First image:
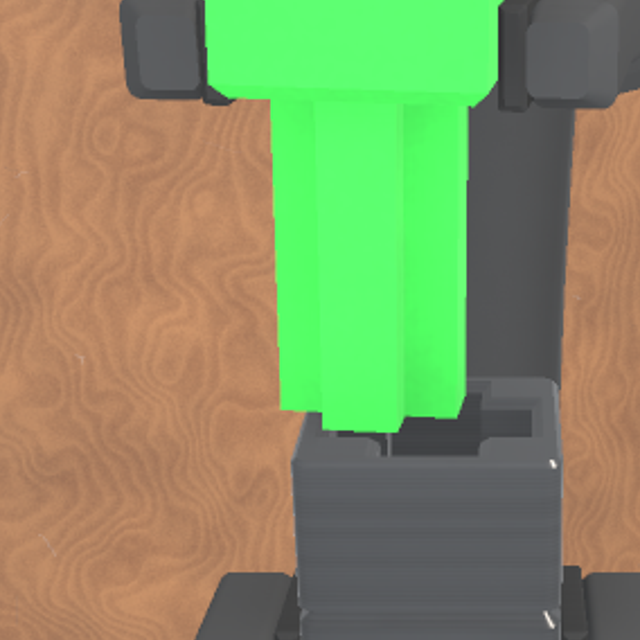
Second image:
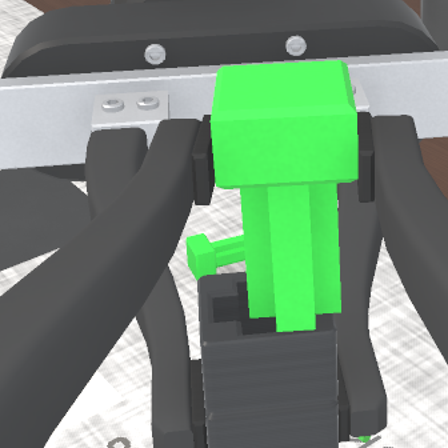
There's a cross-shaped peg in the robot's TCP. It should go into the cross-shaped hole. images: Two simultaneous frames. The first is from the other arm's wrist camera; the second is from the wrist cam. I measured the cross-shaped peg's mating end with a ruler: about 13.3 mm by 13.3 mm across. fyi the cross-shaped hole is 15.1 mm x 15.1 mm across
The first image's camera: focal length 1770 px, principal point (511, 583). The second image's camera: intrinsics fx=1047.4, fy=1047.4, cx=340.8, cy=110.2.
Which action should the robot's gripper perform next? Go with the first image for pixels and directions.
Twist the cross-shaped peg 5° counterclockwise, as seen from its rear end. Move the cross-shaped peg 4.3 mm right and 2.5 mm closer to the camera. Then guide it straight in.

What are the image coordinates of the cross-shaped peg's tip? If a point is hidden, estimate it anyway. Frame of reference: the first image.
(374, 402)

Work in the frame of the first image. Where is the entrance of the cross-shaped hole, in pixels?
(431, 416)

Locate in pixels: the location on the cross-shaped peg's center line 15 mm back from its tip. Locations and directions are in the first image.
(371, 205)

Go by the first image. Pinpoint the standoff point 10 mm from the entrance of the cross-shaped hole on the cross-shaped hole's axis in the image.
(428, 286)

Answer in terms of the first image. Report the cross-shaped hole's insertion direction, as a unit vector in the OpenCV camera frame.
[0.00, 0.91, 0.42]

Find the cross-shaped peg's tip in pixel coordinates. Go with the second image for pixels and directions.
(295, 304)

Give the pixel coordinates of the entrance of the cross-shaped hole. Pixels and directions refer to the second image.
(263, 301)

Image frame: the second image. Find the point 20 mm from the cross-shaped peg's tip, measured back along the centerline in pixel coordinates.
(288, 182)

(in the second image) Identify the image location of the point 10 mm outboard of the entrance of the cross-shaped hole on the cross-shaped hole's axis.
(261, 242)

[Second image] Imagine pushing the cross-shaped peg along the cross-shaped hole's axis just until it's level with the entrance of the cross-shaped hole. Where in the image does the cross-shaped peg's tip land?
(295, 306)

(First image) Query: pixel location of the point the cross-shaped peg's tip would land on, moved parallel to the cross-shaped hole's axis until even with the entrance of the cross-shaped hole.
(374, 406)

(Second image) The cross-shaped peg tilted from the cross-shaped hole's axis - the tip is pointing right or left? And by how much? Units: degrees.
1° right

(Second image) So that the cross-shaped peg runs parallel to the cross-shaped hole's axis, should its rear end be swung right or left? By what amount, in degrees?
1° right

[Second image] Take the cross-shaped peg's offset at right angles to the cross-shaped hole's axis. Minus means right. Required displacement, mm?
4.6 mm
